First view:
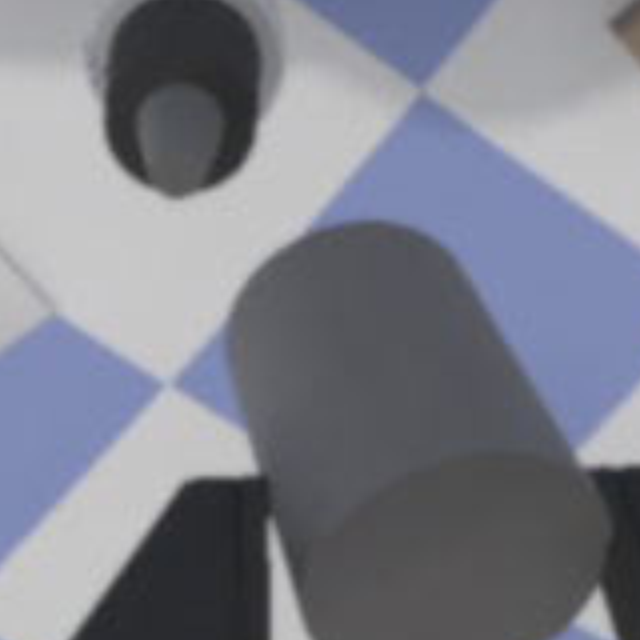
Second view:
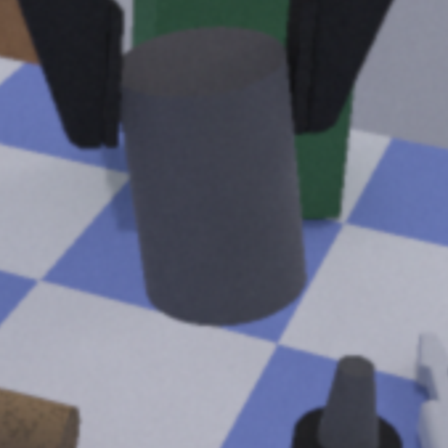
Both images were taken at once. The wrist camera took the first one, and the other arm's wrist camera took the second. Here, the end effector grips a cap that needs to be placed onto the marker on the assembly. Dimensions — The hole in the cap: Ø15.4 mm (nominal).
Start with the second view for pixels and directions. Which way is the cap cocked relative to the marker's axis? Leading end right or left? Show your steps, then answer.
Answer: Leading end at (225, 282)
20 mm back along its center line: (207, 130)
If it were straight, that would be at (236, 130)
The difference has a component of 29.1 px left
At about 8.94 px/mm, that's 29.1 / 8.94 = 3.3 mm
Its rear end leans asin(3.3 / 20) = 9° that way, so its leading end points right
Answer: Right
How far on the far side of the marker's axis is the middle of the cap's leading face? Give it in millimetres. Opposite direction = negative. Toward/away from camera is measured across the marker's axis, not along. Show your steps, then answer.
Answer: The second view: leading end at (225, 282), marker at (356, 365)
The first view: leading end at (350, 329), marker at (177, 174)
Let g be the gap along the axis, d the offset away from the second view's camera, and s the offset to the right in the second view
s ≈ -15.8 mm
In the second view it looks 7.1 mm out along the axis: 0.82 g + 0.57 d + 0.03 s = 7.1
In the first view it looks 10.9 mm out along the axis: 0.4 g + 0.86 d - 0.31 s = 10.9
Solving: g = 6.5 mm, d = 4.0 mm
Answer: 4.0
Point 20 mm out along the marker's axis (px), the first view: (168, 297)
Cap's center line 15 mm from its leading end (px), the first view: (401, 446)
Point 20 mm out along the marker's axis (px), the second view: (374, 214)
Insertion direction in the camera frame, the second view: [-0.02, 0.92, 0.40]
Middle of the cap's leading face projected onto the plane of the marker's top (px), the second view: (222, 328)
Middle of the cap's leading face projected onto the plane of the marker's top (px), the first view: (343, 289)
